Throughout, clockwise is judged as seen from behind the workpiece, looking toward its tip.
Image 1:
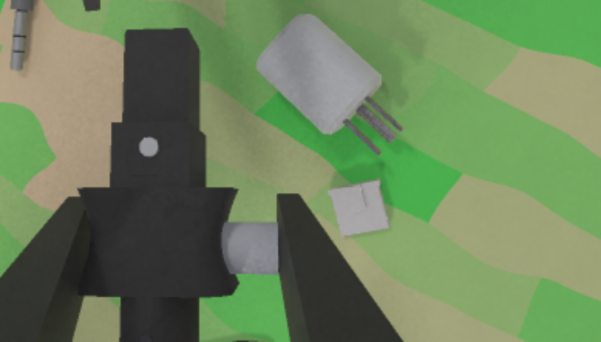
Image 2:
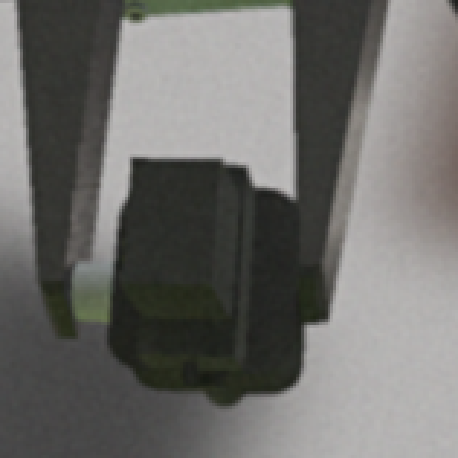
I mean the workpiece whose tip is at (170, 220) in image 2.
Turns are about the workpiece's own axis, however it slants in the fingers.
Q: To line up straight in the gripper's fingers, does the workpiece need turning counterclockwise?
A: No
